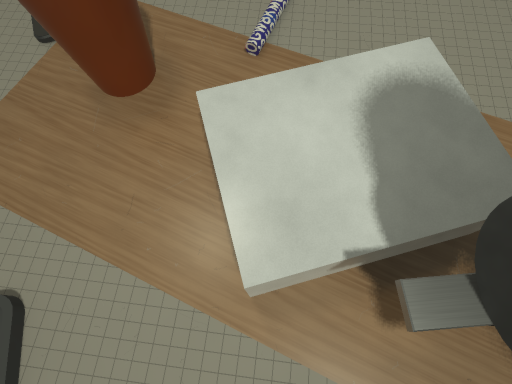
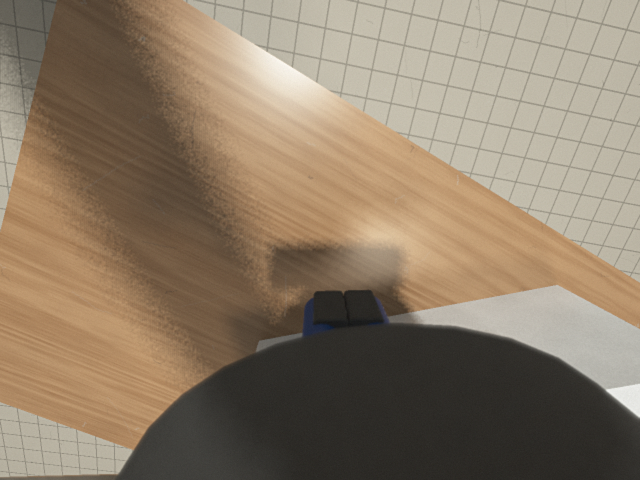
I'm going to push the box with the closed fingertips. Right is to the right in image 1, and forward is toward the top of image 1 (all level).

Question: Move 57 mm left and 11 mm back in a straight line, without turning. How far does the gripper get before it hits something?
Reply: All the way
